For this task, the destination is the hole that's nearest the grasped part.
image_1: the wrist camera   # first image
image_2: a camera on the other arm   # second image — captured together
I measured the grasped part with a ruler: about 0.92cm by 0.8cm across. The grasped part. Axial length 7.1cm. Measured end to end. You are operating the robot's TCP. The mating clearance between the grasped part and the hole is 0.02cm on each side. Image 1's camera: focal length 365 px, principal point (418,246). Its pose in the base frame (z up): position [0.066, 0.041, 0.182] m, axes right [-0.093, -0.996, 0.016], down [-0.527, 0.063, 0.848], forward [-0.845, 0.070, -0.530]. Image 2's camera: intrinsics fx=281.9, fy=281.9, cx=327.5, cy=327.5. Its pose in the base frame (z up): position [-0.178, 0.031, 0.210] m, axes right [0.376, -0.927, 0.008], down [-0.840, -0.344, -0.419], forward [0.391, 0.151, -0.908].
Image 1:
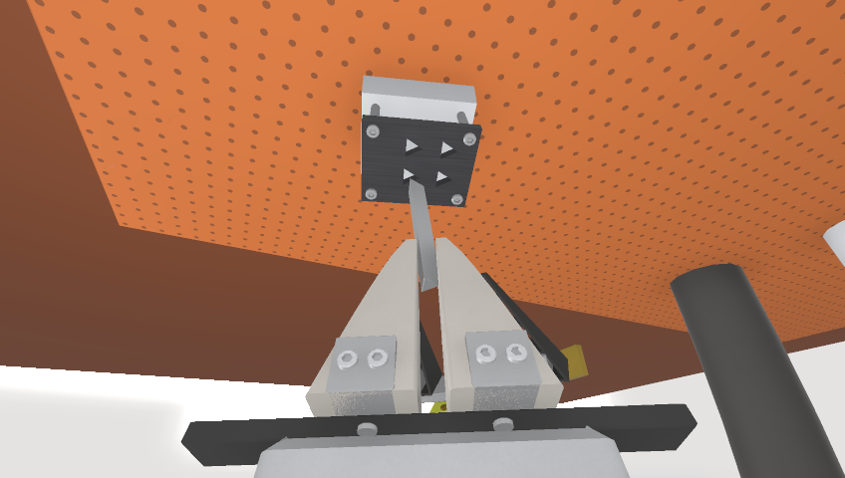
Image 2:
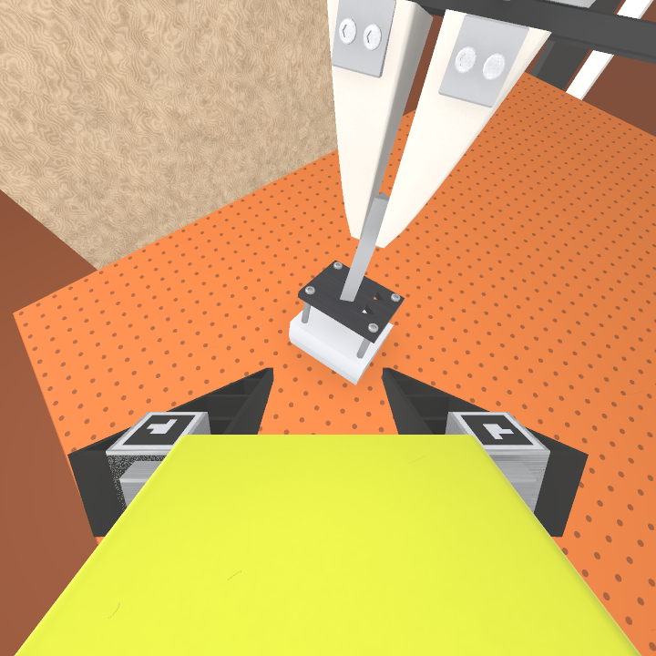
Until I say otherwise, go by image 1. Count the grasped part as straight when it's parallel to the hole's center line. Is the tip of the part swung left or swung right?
It's swung left.

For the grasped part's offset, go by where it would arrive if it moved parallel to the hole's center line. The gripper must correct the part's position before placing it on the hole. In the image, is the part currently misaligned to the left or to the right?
To the right
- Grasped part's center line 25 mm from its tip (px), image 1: (418,214)
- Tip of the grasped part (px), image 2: (346,297)
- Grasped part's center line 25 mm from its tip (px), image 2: (356,270)

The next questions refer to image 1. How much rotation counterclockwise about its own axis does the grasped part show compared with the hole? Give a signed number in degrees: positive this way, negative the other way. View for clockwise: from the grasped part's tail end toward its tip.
0

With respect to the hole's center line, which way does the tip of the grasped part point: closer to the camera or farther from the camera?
Closer

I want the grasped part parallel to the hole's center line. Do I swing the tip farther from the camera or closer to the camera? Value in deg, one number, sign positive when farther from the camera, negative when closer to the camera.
3
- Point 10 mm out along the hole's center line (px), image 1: (409,186)
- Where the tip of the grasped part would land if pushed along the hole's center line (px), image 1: (413,182)
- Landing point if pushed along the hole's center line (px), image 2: (345,301)
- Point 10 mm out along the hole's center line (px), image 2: (347,285)
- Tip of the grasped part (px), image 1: (414,185)
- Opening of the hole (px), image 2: (343,296)

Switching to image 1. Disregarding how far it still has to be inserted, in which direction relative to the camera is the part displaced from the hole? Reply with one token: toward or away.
away

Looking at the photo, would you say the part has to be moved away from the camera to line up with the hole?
No
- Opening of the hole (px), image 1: (408,177)
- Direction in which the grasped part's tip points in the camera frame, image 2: [-0.19, 0.57, 0.80]

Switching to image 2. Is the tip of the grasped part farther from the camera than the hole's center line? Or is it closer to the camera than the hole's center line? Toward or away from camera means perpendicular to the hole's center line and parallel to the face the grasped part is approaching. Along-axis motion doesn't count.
Closer

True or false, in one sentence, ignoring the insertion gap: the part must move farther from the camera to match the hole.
True, it must move farther from the camera.
